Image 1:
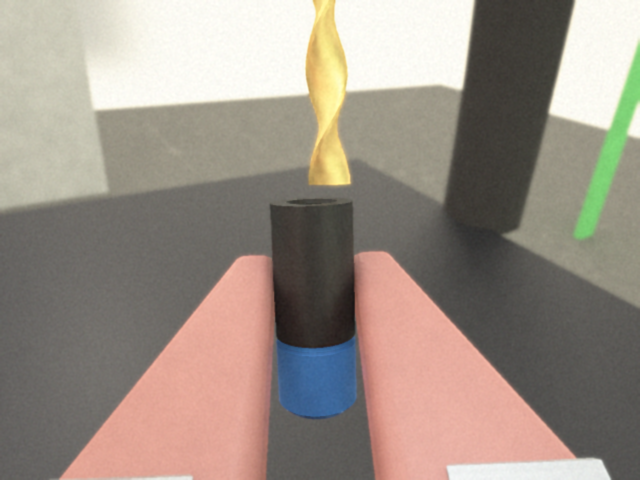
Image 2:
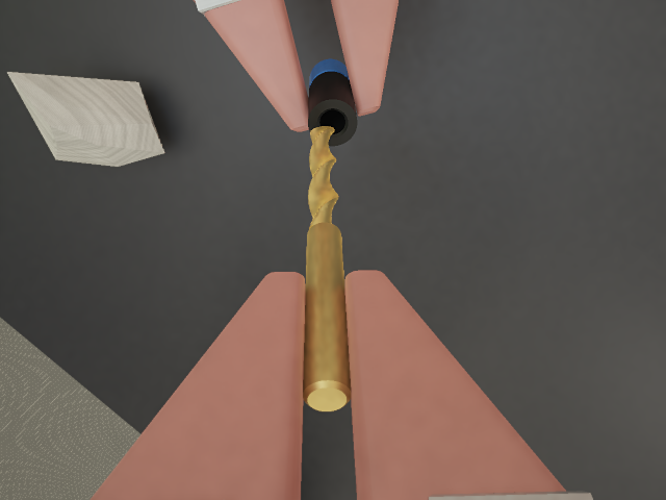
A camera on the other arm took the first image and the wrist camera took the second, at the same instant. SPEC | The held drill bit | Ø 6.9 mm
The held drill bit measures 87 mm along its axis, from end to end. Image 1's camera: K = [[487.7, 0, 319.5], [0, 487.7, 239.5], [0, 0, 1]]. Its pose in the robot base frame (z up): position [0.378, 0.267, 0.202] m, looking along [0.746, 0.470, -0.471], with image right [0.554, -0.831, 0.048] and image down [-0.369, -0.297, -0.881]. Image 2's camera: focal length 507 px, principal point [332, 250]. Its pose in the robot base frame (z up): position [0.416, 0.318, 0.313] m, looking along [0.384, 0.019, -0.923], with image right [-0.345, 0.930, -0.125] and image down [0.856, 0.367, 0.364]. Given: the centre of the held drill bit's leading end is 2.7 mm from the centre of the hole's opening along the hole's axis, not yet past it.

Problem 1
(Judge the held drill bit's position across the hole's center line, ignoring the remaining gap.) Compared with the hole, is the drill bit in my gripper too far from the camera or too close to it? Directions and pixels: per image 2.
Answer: It's too far from the camera.
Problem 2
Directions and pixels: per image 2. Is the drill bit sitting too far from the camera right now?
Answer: Yes
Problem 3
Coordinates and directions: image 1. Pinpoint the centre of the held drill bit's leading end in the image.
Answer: [329, 184]
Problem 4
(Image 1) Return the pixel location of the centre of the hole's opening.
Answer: [311, 201]
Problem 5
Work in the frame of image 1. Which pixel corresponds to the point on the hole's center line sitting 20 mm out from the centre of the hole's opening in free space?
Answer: [307, 74]
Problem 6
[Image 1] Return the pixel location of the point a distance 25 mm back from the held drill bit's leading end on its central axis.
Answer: [325, 22]
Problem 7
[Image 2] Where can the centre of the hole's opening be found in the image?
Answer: [332, 123]
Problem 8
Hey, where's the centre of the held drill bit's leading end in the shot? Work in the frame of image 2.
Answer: [322, 131]
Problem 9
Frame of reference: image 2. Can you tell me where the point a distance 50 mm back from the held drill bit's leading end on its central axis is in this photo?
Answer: [324, 241]
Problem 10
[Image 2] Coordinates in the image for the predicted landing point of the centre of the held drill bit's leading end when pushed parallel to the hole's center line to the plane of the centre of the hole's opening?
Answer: [322, 127]
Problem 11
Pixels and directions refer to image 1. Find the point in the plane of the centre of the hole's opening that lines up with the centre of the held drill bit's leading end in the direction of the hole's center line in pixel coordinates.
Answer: [329, 200]
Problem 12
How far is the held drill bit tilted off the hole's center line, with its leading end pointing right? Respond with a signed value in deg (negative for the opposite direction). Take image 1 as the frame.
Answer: 0
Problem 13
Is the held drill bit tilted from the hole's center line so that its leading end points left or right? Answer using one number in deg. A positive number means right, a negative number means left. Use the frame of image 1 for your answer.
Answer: 0
